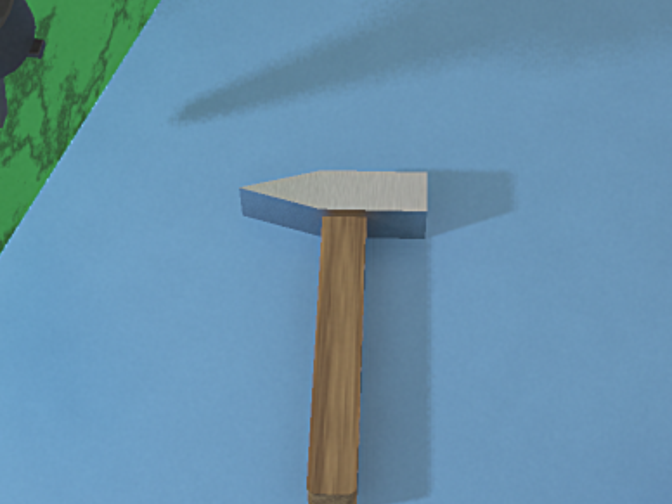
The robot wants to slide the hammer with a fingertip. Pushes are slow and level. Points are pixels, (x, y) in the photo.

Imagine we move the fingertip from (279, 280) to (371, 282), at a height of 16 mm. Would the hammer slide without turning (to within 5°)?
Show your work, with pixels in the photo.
In the photo, it goes mostly right.
The center of mass is at (350, 217).
The push's line passes below the center of mass.
Pushing right, below the center of mass, turns it counterclockwise.
Answer: No.
